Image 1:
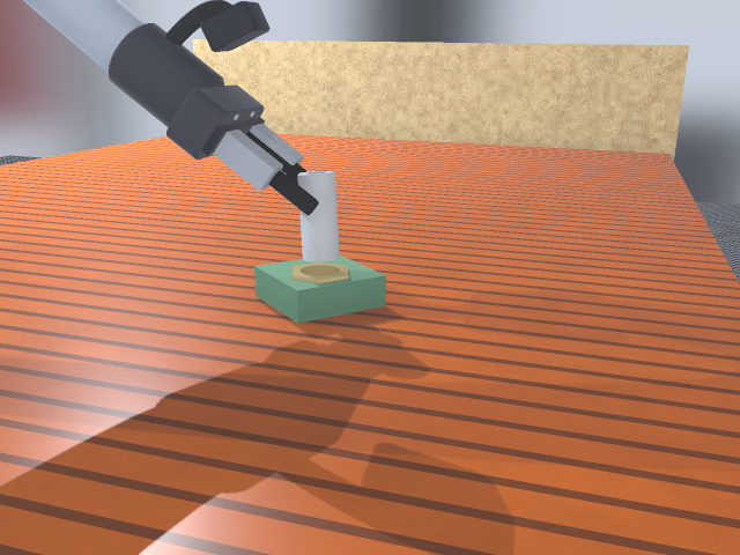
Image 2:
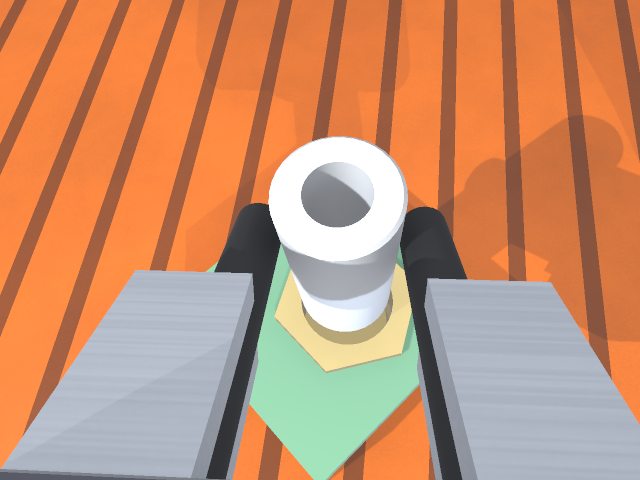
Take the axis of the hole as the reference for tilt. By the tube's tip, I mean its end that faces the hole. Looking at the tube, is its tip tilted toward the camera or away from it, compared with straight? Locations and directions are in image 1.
toward

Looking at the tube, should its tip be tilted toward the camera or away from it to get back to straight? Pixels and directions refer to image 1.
away

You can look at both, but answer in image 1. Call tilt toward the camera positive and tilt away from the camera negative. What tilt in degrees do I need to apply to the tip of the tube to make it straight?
-3°

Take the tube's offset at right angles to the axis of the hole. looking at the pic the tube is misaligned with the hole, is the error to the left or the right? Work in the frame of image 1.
to the right

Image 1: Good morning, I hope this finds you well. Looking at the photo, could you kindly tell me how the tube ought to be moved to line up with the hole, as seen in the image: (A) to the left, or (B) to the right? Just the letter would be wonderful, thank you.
A

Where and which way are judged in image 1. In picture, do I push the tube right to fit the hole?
No

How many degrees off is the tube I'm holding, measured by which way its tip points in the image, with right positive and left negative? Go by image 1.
3°

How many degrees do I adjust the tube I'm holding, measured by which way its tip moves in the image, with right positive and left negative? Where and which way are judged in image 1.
-3°

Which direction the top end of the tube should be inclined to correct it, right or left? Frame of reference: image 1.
It should be inclined to the right.

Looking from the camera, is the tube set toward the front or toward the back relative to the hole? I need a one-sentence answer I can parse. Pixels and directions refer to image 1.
It is set toward the back.
